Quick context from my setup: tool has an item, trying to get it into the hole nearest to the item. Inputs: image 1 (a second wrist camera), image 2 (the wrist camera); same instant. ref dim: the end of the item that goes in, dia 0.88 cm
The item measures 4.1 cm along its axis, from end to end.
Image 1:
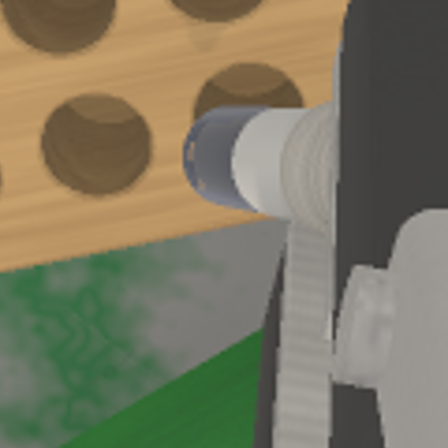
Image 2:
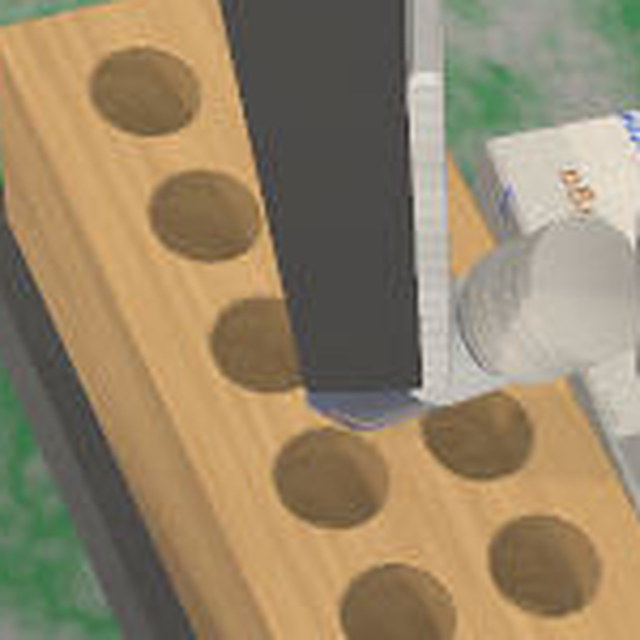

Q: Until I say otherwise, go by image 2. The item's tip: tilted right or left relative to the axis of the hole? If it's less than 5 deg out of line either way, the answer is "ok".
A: left
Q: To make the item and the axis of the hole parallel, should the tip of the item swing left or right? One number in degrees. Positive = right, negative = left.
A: 26
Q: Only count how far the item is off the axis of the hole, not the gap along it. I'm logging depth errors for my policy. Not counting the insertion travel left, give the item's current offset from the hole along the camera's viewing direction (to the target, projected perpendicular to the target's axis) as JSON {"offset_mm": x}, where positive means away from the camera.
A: {"offset_mm": 3.9}
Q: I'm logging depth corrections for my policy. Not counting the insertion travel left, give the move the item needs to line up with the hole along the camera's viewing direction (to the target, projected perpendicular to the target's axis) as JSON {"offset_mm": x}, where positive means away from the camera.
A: {"offset_mm": -3.9}
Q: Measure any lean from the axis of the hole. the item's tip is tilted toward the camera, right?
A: no
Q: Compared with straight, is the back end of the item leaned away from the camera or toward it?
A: Toward the camera
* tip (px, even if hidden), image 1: (199, 152)
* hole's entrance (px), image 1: (249, 116)
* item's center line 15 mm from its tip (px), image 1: (259, 159)
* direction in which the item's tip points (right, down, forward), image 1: [-0.42, -0.01, 0.91]
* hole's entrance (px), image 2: (333, 475)
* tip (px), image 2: (316, 398)
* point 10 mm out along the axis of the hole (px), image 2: (344, 418)
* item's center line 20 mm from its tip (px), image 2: (435, 350)
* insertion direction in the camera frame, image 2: [-0.19, 0.34, 0.92]
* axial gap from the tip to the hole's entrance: 5.9 mm
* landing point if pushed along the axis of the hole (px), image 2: (310, 432)
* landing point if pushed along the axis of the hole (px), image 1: (200, 127)
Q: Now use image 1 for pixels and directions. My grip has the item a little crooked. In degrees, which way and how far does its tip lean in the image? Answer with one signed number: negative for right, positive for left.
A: 20°
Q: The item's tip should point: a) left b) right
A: b
